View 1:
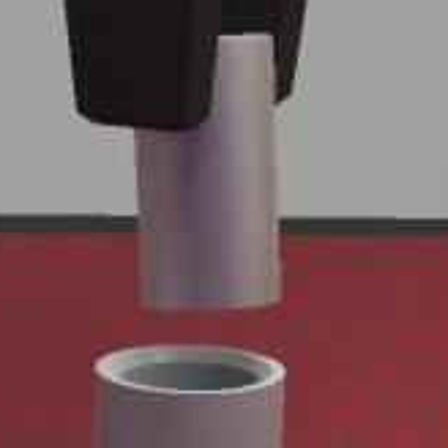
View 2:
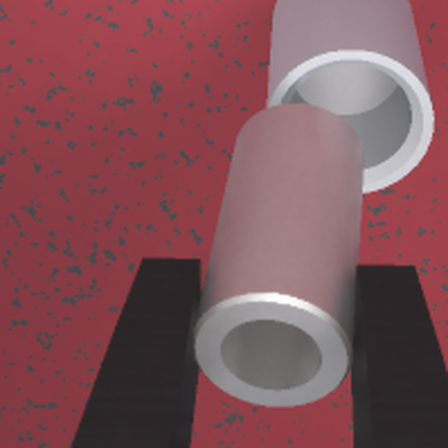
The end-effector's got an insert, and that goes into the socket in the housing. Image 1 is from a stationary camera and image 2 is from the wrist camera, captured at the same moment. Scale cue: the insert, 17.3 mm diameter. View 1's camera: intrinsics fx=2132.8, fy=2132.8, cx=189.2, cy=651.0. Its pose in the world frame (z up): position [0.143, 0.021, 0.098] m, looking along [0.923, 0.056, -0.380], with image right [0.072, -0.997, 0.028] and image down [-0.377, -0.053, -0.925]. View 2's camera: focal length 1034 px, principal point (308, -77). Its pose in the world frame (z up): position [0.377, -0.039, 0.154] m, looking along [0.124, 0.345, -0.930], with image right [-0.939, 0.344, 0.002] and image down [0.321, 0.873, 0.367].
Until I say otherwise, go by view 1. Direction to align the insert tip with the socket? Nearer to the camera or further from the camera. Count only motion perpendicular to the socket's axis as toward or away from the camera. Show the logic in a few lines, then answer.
View 1: tip at (211, 302), socket at (190, 368)
View 2: tip at (299, 155), socket at (349, 124)
Let g be the gap along the axis, d the offset away from view 1's camera, and s the offset to the right in view 1
s ≈ 2.3 mm
In view 1 it looks 8.2 mm out along the axis: 0.97 g + 0.25 d = 8.2
In view 2 it looks -6.9 mm across the axis (right is positive): -0.94 d - 0.33 s = -6.9
Solving: g = 6.8 mm, d = 6.5 mm
So: Nearer

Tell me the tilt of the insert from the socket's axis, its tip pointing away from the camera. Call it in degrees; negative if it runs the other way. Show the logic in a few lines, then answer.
If it were straight, the insert would be seen about 77° from end-on
It's seen about 84° from end-on
Its rear end leans 84 - 77 = 7° further from the camera, so its tip points nearer to the camera
So: -7

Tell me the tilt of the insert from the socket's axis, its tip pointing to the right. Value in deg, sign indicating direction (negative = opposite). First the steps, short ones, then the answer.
Tip at (211, 302)
20 mm back along its center line: (205, 137)
If it were straight, that would be at (216, 139)
The difference has a component of 11.3 px to the left
At about 8.23 px/mm, that's 11.3 / 8.23 = 1.4 mm
Its rear end leans asin(1.4 / 20) = 4° that way, so its tip points to the right
So: 4

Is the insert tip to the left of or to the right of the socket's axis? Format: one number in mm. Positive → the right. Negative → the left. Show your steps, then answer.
Tip at (211, 302), socket at (190, 368)
Gap along the axis ≈ 6.7 mm
Pushed straight in, it lands at (209, 355)
Its miss has a component of 18.8 px to the right
Scale that way ≈ 8.04 px/mm
Offset = 18.8 / 8.04 = 2.3 mm
So: 2.3
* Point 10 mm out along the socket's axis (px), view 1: (192, 287)
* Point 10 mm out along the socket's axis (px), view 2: (353, 166)
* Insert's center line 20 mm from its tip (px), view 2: (283, 270)
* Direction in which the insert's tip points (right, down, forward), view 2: [0.09, -0.47, 0.88]
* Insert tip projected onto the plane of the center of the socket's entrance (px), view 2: (299, 127)

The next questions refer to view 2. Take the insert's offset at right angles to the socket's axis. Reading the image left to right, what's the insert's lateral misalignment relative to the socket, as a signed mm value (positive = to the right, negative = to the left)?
-6.9 mm

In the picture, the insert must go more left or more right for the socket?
More right

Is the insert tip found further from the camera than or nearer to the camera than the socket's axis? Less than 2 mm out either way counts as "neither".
neither

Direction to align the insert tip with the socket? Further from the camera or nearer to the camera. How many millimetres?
0.3 mm nearer
